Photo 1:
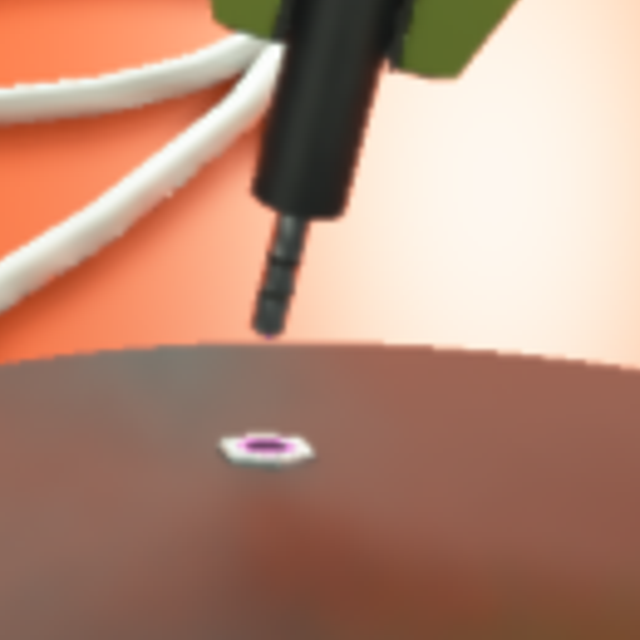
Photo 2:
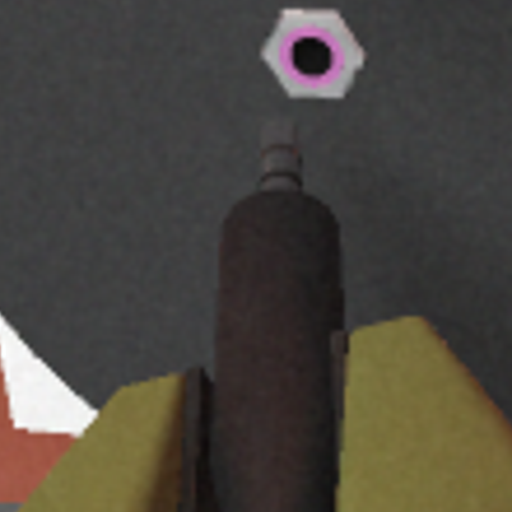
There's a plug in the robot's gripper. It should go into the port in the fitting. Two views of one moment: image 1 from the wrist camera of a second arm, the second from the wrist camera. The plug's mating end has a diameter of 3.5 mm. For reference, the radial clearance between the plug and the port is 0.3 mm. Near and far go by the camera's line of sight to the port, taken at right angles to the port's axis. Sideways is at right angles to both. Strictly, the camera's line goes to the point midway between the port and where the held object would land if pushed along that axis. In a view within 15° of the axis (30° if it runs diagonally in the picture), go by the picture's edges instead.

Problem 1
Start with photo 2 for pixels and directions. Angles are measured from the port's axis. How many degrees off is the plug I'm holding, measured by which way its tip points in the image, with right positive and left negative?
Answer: -17°
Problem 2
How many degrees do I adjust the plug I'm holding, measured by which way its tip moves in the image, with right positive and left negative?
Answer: 17°
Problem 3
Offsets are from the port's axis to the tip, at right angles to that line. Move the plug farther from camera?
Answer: No
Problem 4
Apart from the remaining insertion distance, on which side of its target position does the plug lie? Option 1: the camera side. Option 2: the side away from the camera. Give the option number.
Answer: 2
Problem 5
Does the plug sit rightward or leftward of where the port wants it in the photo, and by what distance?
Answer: Rightward, 0.9 mm
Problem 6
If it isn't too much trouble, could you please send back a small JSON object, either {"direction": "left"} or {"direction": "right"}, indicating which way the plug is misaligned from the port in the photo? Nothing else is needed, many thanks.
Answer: {"direction": "right"}
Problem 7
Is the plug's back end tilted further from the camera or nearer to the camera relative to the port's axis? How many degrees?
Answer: 2 deg further
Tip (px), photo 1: [265, 332]
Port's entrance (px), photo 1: [267, 446]
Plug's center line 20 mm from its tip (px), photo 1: [312, 141]
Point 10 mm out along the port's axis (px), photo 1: [271, 347]
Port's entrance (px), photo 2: [311, 56]
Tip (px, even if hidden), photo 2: [280, 131]
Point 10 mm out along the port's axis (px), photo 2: [284, 102]
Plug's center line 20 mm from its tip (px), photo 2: [280, 287]
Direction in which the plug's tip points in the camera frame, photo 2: [0.00, -0.59, 0.81]
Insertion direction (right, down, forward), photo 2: [0.25, -0.44, 0.86]
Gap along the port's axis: 11.8 mm
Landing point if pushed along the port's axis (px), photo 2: [312, 75]
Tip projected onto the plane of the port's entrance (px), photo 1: [261, 451]
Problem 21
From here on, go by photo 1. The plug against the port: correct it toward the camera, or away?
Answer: away
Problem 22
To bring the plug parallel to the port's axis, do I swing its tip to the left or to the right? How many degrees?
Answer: 10 deg right
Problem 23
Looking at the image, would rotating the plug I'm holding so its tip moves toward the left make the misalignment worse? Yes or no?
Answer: Yes
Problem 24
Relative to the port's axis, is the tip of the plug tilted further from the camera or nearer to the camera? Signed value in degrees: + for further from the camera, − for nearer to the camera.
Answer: 13
